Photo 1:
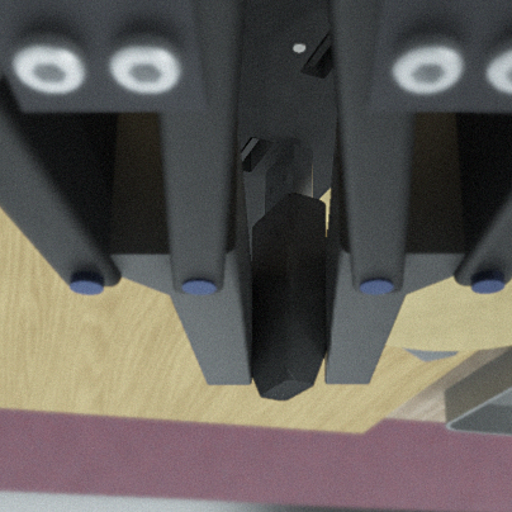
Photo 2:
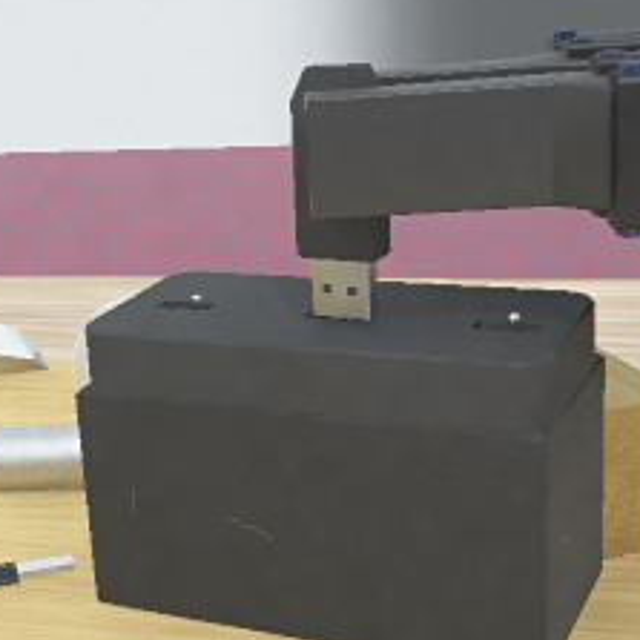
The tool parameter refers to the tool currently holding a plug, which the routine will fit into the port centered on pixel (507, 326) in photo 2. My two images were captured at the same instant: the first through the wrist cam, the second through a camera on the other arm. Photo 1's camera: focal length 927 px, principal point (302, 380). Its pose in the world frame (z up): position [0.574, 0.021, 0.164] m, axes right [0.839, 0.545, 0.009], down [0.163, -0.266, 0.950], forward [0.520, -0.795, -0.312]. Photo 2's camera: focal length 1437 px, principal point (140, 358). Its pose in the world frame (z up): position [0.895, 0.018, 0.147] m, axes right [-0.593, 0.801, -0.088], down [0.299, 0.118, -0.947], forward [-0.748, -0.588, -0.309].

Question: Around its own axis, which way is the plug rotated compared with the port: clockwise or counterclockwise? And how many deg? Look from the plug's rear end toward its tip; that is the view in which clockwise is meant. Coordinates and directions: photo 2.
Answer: clockwise, 4 degrees
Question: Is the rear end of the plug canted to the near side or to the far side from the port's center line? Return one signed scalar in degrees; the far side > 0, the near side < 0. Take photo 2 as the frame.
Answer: 1
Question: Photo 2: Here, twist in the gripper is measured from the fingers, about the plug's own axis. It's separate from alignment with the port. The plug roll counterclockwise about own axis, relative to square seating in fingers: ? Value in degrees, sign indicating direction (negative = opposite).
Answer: -28
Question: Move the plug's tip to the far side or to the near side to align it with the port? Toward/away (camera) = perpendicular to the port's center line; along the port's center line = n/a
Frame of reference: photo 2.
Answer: near side
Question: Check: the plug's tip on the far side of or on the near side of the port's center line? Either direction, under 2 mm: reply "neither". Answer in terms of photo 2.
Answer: far side
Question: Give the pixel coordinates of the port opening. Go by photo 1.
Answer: (327, 54)
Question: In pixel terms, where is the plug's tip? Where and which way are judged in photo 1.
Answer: (288, 160)
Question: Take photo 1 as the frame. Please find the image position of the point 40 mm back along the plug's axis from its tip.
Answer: (286, 349)
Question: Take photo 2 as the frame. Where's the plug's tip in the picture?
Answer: (345, 315)
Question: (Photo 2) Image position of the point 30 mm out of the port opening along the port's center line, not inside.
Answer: (505, 169)
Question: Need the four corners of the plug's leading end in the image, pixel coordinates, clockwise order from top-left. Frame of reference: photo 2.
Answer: (312, 315), (322, 309), (378, 314), (369, 321)
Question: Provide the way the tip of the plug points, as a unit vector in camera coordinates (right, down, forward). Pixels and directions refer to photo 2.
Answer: [0.08, 0.95, 0.30]
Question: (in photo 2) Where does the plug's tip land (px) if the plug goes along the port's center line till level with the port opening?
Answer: (346, 325)
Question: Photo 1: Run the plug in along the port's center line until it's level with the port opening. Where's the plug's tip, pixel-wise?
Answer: (288, 151)
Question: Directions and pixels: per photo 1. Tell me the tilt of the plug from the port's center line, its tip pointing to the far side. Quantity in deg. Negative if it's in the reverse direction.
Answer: 1
